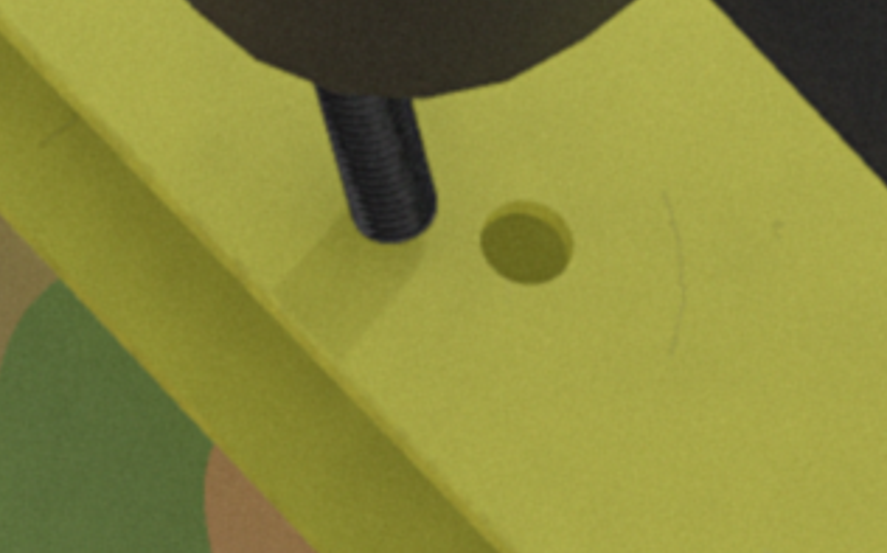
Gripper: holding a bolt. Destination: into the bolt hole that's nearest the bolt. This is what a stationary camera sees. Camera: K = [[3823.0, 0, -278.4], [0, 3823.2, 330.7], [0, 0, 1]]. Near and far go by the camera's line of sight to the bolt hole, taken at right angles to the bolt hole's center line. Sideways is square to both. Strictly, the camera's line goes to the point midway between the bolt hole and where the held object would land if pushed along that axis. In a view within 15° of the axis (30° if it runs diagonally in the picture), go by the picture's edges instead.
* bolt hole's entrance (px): [526, 242]
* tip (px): [395, 210]
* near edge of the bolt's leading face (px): [380, 245]
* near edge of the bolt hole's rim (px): [511, 281]
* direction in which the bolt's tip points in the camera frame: [0.30, 0.55, 0.78]
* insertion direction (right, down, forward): [0.01, 0.40, 0.92]
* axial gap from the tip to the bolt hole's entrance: 1 mm
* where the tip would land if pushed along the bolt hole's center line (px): [393, 217]
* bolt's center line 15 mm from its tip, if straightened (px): [422, 135]

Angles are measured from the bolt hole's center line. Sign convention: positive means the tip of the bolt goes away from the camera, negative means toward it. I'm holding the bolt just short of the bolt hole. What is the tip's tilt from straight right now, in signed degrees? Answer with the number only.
-4

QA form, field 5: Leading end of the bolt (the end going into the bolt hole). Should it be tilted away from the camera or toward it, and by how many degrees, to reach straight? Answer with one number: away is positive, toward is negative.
4°

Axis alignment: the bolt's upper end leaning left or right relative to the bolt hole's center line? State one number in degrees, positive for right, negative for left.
-20
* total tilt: 20°
